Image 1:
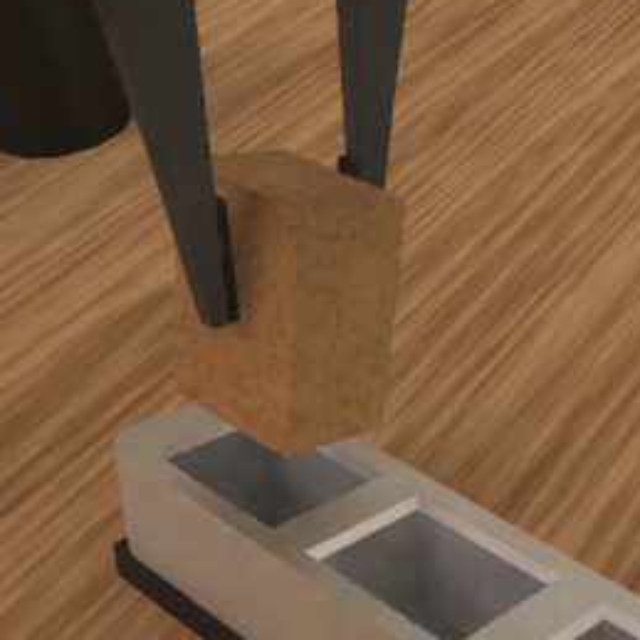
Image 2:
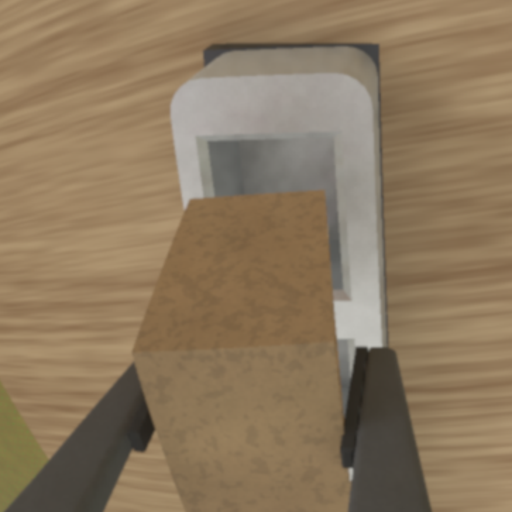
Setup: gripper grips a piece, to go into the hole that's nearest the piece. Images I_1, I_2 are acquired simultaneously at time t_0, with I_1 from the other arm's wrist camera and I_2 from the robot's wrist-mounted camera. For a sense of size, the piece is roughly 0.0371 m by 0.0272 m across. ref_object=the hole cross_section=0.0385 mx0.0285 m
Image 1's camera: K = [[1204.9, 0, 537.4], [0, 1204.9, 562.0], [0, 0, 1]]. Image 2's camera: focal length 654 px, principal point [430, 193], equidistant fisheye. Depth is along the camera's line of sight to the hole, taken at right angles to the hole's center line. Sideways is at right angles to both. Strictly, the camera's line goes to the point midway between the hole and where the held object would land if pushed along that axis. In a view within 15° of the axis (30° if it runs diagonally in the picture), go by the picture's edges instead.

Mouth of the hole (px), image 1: [267, 463]
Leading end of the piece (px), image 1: [278, 409]
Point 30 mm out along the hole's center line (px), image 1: [260, 343]
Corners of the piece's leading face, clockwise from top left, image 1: [174, 390], [273, 368], [382, 428], [284, 457]
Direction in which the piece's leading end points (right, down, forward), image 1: [-0.16, 0.85, 0.50]
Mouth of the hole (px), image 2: [275, 222]
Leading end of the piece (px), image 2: [266, 275]
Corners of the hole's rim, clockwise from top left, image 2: [204, 144], [332, 140], [343, 294], [227, 294]
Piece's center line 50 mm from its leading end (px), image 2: [252, 448]
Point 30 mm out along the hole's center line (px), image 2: [248, 292]
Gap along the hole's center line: 16 mm
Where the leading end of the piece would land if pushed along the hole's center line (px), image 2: [278, 240]
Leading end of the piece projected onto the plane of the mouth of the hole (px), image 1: [282, 470]

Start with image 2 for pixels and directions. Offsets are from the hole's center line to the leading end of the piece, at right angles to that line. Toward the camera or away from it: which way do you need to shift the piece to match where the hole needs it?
Toward

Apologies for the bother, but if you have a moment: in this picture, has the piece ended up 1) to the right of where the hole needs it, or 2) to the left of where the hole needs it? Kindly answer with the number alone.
1

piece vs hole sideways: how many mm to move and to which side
2 mm, left

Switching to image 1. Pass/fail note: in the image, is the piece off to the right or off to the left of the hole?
Off to the right

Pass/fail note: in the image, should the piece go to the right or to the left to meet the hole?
To the left
